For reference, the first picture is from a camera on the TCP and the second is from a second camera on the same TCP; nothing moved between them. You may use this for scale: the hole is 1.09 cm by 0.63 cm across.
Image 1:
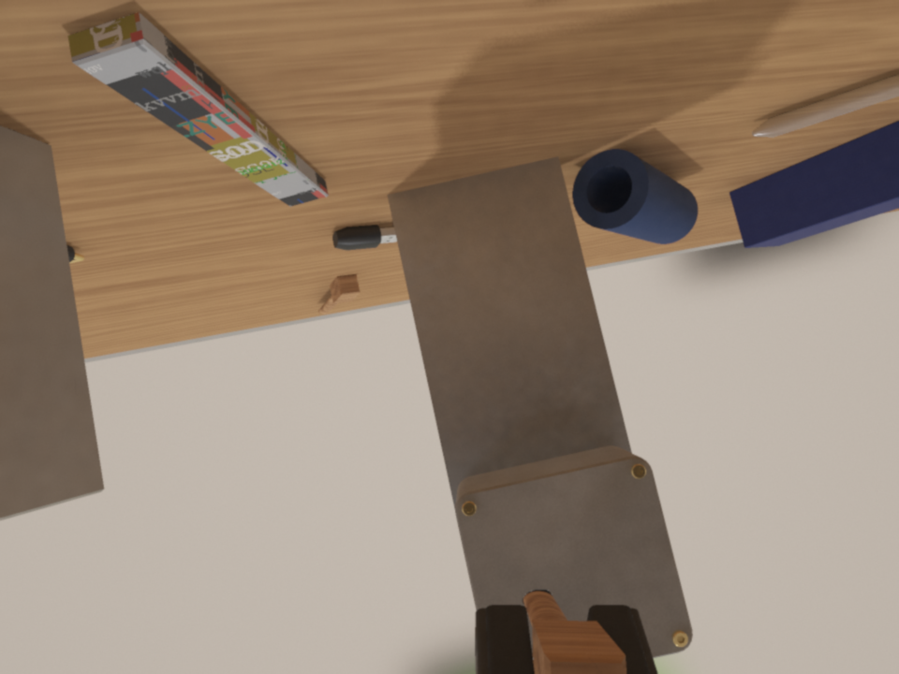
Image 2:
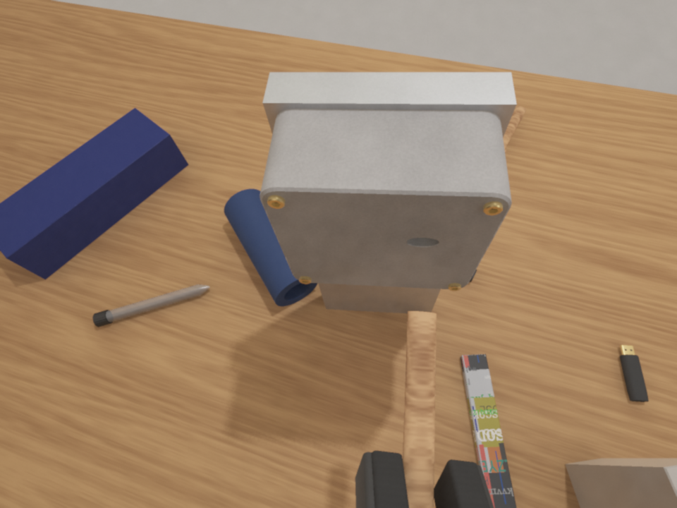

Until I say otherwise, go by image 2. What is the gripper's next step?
Tilt the gripped object's back end 2° right and 11° to the near side, pivoting on its tip. Turn it 13° counterclockwise, as seen from its back end. Move the gripped object 1 mm right and 9 mm to the near side. Then guide it straight in.

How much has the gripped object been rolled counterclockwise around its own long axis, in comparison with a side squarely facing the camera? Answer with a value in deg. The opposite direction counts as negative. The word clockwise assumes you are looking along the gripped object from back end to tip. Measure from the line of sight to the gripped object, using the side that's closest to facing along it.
-19

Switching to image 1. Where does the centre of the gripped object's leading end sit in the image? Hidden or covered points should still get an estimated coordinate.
[538, 600]

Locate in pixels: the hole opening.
[537, 598]

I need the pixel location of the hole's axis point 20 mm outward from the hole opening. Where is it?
[545, 624]

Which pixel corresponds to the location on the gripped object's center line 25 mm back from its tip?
[547, 618]

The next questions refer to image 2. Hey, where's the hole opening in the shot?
[422, 242]

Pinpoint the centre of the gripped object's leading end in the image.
[422, 312]

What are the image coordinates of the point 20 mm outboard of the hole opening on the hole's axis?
[423, 297]

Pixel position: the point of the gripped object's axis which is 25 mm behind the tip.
[420, 391]

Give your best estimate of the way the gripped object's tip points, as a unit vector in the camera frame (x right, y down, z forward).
[0.08, -0.96, 0.27]

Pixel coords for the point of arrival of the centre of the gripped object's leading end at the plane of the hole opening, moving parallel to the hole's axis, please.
[421, 253]

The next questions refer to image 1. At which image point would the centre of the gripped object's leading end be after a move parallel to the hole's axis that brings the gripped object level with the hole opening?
[531, 575]

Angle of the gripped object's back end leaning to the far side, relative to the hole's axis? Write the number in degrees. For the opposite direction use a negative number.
-11

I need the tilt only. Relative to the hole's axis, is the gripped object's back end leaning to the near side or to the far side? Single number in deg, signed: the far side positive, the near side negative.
-11
